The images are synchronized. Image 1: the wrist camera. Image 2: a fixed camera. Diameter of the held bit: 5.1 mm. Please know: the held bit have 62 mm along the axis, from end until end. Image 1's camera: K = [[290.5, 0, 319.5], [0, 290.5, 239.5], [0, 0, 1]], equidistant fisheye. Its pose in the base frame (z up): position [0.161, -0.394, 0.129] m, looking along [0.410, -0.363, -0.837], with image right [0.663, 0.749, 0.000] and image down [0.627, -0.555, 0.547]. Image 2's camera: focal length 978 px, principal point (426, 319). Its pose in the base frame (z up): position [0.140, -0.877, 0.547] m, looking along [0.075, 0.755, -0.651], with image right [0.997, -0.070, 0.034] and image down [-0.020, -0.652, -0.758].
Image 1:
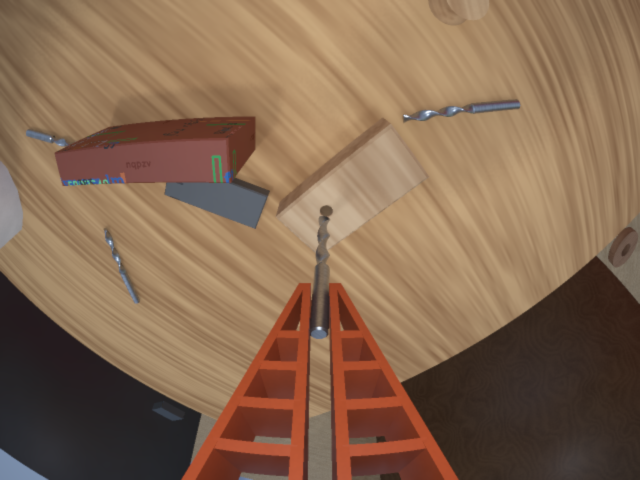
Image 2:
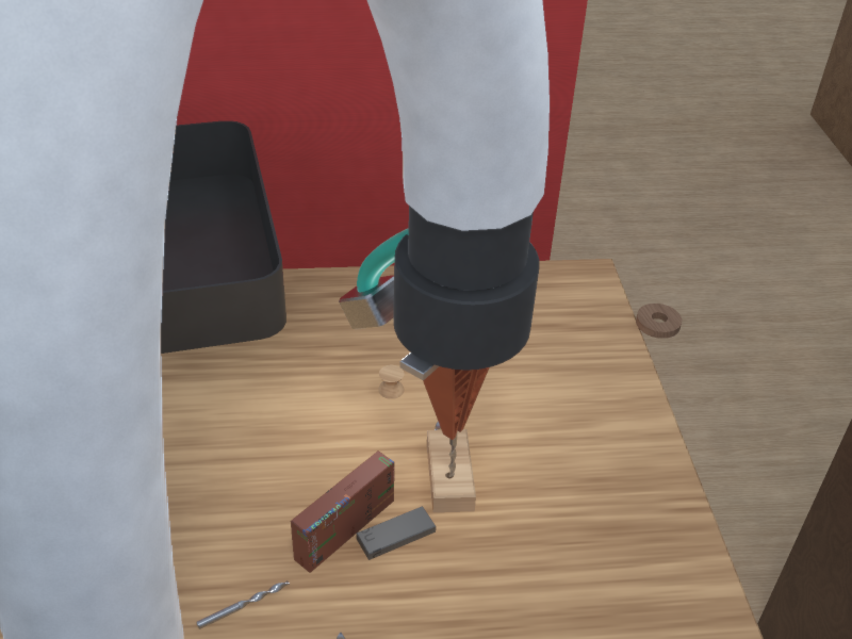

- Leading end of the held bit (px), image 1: (324, 218)
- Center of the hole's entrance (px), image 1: (326, 211)
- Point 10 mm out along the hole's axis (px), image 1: (326, 222)
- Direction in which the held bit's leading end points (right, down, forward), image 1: [0.04, -0.55, 0.84]
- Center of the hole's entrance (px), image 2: (449, 475)
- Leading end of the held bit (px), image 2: (451, 475)
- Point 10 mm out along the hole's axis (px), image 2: (450, 465)
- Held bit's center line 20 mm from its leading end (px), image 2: (452, 456)
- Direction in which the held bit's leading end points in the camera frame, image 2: [-0.01, 0.74, 0.67]
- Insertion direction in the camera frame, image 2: [-0.03, 0.76, 0.65]
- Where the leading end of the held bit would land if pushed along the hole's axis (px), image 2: (451, 477)
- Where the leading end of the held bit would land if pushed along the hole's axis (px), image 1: (324, 215)

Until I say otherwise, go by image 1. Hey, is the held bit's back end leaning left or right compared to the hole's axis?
Left

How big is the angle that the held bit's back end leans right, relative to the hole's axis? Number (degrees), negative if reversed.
-2

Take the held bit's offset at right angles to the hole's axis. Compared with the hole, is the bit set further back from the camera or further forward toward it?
Further back

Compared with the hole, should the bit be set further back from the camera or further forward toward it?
Further forward
